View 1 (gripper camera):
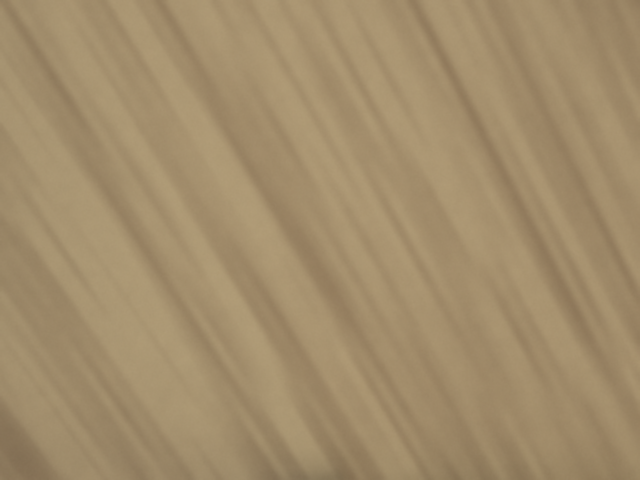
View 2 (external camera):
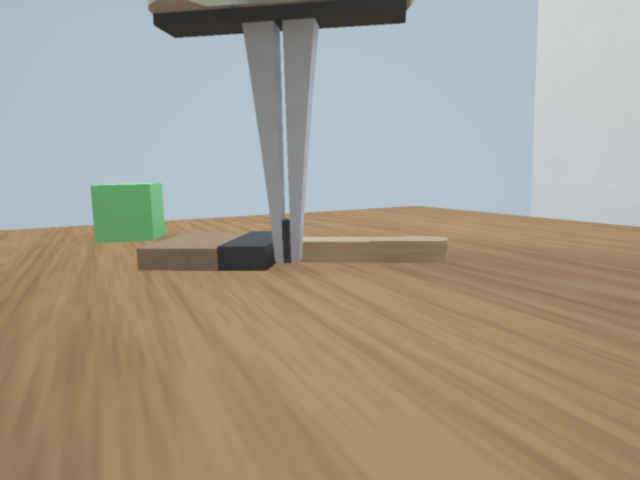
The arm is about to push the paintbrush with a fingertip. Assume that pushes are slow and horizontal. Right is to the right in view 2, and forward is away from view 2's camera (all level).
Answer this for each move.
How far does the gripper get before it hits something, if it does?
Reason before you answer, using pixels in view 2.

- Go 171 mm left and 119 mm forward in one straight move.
Path of the gripper's tip: [288, 262] to [69, 238]
Height above the table: 5 mm to 5 mm
After 7 mm, a finger hits the paintbrush at [267, 244].
Answer: About 7 mm
